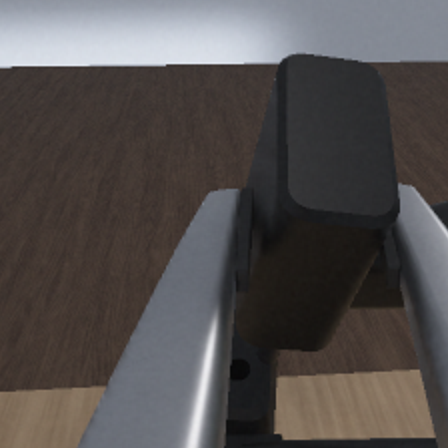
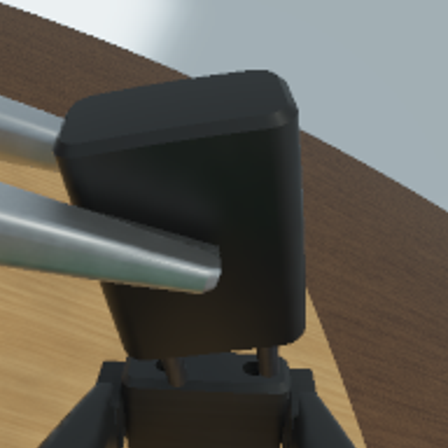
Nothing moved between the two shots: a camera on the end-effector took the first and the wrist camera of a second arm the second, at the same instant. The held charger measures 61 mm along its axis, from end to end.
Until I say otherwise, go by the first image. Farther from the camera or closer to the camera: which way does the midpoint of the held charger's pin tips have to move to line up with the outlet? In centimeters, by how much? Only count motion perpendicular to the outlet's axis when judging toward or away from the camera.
0.21 cm closer

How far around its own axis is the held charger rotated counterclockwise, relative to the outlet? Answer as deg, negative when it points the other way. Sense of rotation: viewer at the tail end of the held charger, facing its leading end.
3

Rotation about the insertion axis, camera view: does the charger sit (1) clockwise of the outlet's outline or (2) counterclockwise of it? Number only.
2

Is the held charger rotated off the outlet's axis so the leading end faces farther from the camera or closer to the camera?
farther

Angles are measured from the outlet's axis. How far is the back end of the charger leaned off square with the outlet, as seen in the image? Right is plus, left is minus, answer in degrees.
12°

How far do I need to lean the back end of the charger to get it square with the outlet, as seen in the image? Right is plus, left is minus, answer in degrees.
-12°

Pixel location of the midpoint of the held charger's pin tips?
[267, 310]

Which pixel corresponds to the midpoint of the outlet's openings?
[241, 328]

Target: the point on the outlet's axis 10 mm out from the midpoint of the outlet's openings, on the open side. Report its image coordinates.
[238, 298]

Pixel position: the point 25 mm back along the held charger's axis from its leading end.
[291, 248]

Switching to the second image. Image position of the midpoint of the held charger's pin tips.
[223, 375]

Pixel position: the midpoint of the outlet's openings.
[210, 366]

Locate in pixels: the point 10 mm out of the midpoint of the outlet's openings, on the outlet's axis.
[211, 329]

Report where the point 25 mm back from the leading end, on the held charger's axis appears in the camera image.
[207, 289]

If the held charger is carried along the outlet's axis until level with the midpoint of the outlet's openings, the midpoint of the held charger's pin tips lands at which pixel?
[223, 383]

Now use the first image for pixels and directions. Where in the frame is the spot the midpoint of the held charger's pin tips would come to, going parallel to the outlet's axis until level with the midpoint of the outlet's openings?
[268, 316]

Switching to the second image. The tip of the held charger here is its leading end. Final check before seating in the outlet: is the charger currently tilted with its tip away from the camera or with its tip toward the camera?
It is tilted with its tip 13° away from the camera.
